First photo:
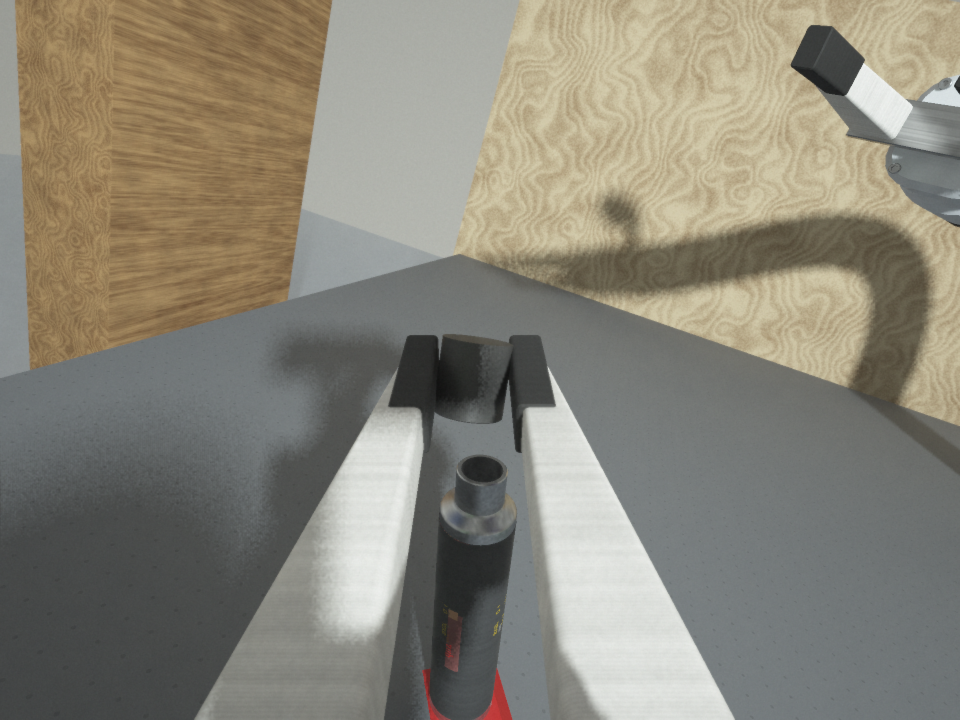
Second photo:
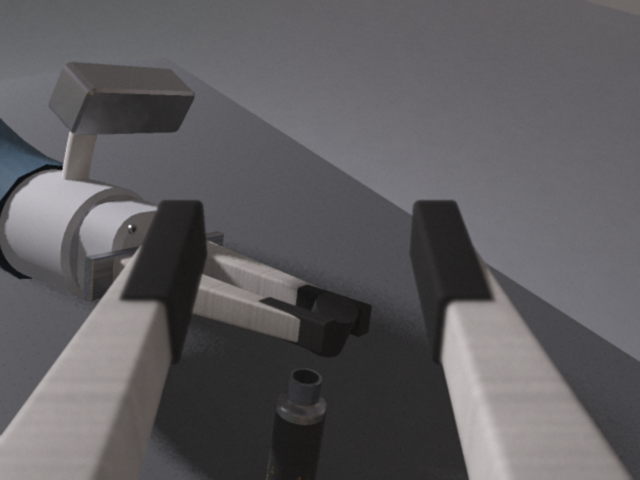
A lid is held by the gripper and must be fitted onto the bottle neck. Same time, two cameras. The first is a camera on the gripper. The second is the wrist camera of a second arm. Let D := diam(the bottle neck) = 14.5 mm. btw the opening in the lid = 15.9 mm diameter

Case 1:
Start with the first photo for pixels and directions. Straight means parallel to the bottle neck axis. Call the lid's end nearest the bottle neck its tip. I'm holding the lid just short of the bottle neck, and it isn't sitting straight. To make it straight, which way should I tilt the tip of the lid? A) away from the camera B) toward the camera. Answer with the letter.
A
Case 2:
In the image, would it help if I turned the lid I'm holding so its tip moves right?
Yes
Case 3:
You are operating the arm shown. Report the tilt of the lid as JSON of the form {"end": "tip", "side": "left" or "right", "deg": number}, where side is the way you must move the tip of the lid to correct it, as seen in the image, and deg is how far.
{"end": "tip", "side": "right", "deg": 3.4}
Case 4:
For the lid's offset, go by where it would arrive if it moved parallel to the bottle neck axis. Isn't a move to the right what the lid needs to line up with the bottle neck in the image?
Yes
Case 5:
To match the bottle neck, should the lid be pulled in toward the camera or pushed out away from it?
Pulled in
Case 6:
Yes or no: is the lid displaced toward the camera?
No
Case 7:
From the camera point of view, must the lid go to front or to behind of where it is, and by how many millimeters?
To front, 2 mm
